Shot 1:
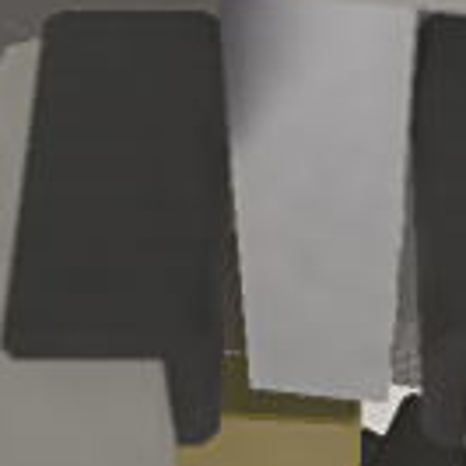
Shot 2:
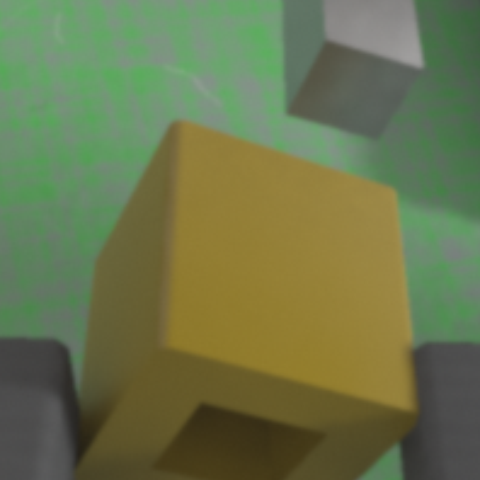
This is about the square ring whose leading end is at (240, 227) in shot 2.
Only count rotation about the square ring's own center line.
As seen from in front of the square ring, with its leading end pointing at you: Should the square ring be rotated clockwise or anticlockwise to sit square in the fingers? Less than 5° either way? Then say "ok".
Clockwise

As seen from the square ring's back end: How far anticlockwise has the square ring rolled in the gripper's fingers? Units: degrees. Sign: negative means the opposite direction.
-24

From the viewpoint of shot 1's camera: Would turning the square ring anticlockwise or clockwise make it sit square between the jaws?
Clockwise

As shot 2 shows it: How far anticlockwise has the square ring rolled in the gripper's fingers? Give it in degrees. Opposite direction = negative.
-24
